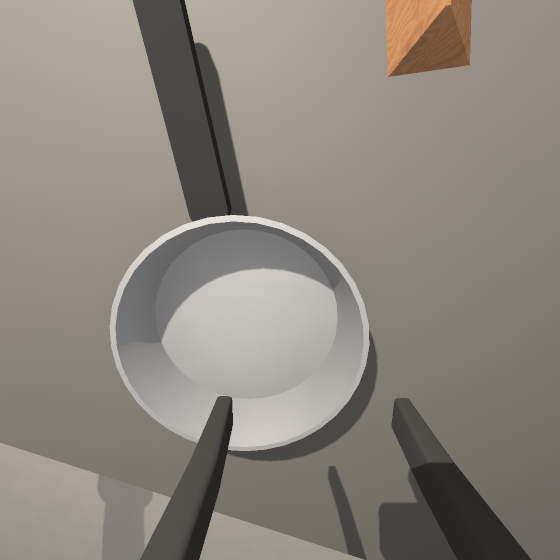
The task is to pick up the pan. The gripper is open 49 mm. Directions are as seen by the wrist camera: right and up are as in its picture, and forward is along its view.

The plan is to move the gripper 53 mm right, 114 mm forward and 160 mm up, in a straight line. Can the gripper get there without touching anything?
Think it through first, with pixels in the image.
Path of the gripper's tip: (312, 412) to (376, 97)
Height above the table: 139 mm to -15 mm
After 184 mm, a finger hits the table at (333, 101).
Answer: No
